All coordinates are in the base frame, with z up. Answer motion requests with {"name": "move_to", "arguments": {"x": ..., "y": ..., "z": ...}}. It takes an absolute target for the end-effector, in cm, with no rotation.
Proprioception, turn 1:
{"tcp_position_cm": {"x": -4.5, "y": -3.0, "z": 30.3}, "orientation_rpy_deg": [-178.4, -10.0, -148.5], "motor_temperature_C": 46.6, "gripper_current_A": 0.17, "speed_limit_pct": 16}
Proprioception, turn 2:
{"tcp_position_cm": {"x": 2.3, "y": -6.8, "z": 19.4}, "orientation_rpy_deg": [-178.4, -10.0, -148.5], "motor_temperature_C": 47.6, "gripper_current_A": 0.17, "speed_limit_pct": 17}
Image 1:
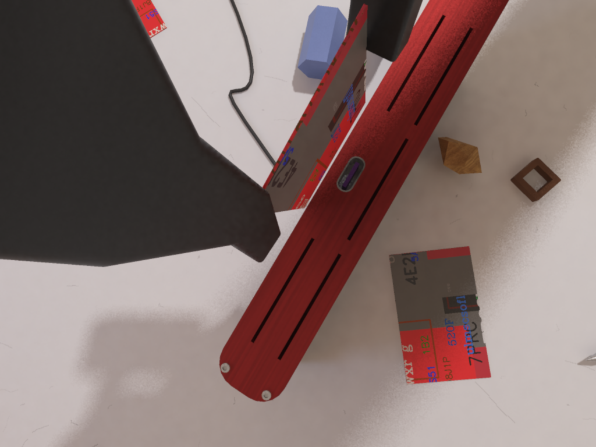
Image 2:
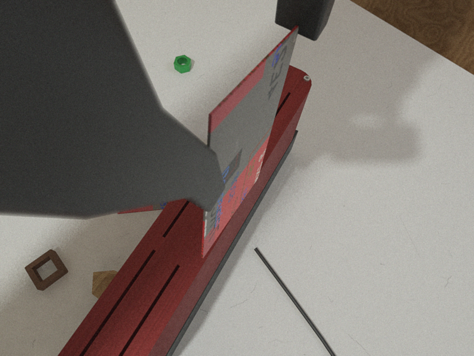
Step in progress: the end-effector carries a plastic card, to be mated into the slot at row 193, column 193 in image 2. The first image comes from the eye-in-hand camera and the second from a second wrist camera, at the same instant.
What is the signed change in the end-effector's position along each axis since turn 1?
{"x": 6.8, "y": -3.8, "z": -10.9}
